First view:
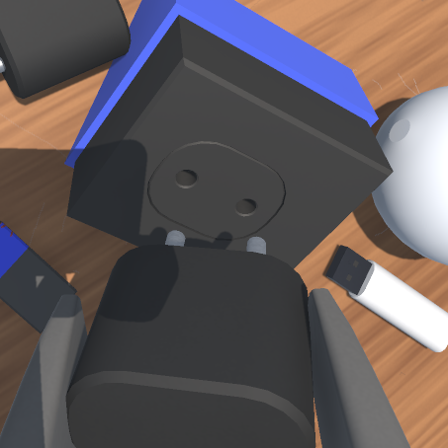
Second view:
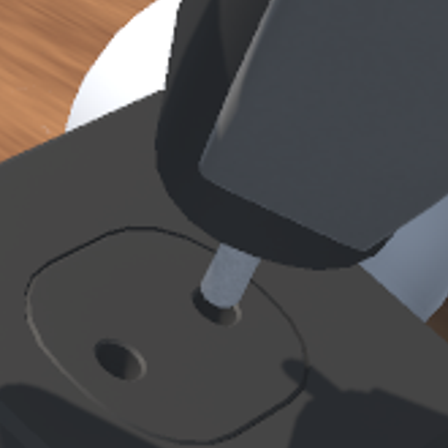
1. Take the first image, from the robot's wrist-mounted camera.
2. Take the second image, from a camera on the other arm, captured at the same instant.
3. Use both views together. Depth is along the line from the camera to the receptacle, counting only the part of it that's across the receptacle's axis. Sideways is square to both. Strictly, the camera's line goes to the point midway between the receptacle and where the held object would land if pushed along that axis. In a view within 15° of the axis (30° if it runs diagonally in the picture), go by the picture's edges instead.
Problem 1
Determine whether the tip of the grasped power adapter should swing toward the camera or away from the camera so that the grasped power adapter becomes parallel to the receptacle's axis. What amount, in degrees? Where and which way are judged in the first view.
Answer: Toward, 9°

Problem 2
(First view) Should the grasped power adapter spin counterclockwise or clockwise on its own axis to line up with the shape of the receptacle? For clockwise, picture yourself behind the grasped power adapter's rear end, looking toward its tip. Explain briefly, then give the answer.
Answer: Across its tip, its midline runs from (167, 235) to (265, 243)
Matched to the receptacle, that would run from (175, 213) to (256, 265)
So it's rolled about 35° counterclockwise
Final answer: Clockwise

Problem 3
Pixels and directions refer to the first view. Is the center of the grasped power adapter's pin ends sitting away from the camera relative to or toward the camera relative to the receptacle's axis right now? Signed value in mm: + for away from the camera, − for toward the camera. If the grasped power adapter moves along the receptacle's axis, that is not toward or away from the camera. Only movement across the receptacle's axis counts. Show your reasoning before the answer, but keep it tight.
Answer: The first view: tip at (216, 239), receptacle at (216, 193)
The second view: tip at (228, 226), receptacle at (169, 332)
Let g be the gap along the axis, d the offset away from the first view's camera, and s the offset to the right in the first view
s ≈ -1.7 mm
In the first view it looks 10.6 mm out along the axis: 0.67 g + 0.74 d + 0.01 s = 10.6
In the second view it looks -0.6 mm across the axis (right is positive): 0.92 d - 0.38 s = -0.6
Solving: g = 17.3 mm, d = -1.4 mm
Final answer: -1.4

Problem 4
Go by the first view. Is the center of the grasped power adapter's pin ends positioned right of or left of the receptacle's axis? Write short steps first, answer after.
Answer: Tip at (216, 239), receptacle at (216, 193)
Gap along the axis ≈ 17.4 mm
Pushed straight in, it lands at (209, 190)
Its miss has a component of 6.5 px left
Scale that way ≈ 3.84 px/mm
Offset = 6.5 / 3.84 = 1.7 mm
Final answer: Left

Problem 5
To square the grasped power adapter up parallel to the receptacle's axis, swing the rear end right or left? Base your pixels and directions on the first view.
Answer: Right

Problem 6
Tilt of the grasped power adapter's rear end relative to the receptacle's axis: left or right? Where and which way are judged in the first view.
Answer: Left
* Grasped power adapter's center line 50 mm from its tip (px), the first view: (186, 431)
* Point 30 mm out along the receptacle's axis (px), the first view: (229, 285)
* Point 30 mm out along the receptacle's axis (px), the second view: (293, 134)
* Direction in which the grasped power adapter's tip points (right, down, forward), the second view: [-0.21, 0.60, 0.77]
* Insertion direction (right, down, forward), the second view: [-0.36, 0.69, 0.62]
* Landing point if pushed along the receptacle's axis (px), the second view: (158, 338)

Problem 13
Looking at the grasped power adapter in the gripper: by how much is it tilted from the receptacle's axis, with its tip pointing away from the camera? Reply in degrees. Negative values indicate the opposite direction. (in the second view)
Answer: +13

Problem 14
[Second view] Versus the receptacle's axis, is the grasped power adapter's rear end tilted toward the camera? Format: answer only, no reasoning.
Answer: Yes
